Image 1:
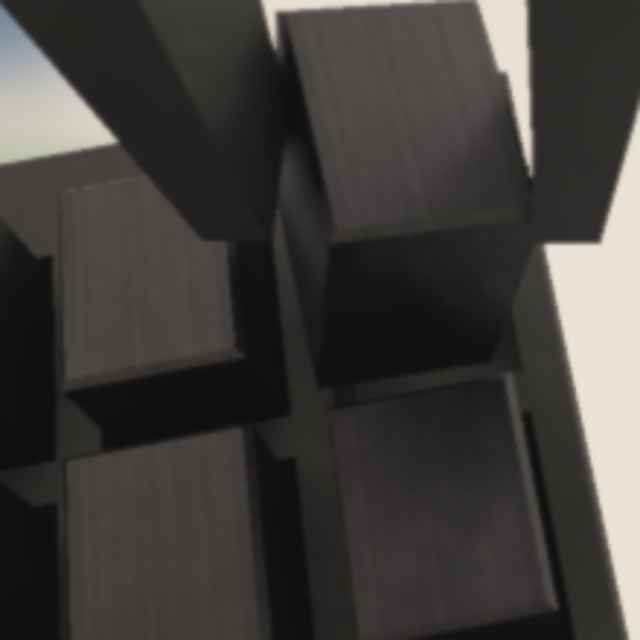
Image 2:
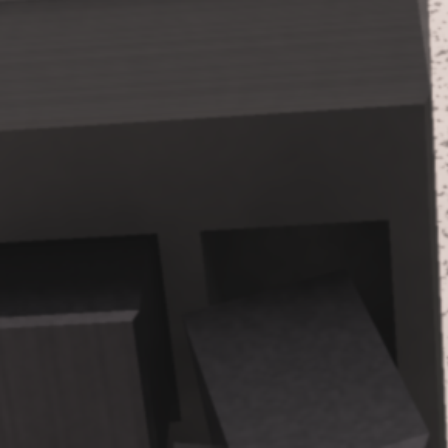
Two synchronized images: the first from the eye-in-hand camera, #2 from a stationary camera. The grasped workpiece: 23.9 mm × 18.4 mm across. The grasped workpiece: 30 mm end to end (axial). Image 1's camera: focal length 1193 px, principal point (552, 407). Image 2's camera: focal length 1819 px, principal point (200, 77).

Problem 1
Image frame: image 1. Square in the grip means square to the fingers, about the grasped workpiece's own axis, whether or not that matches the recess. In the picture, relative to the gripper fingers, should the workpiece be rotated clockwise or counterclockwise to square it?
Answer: It should be rotated clockwise.
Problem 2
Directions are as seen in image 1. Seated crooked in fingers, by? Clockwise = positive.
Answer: -16°
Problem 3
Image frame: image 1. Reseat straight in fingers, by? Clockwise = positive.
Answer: +16°
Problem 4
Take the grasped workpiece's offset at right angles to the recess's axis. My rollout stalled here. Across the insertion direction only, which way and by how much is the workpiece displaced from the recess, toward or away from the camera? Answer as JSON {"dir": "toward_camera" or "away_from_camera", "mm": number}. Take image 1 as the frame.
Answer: {"dir": "toward_camera", "mm": 1.7}
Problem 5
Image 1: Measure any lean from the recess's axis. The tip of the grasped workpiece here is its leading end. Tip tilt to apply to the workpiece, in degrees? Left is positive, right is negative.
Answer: -14°
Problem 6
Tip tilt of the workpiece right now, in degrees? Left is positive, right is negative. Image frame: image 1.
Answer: +14°
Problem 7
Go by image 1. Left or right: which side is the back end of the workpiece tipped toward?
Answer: Right
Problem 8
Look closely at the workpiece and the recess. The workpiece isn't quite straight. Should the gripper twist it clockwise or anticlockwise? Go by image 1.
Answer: clockwise
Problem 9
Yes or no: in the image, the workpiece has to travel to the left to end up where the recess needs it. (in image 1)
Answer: No
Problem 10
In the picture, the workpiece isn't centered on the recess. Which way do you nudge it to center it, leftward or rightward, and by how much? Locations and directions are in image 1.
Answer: Rightward, 3.1 mm
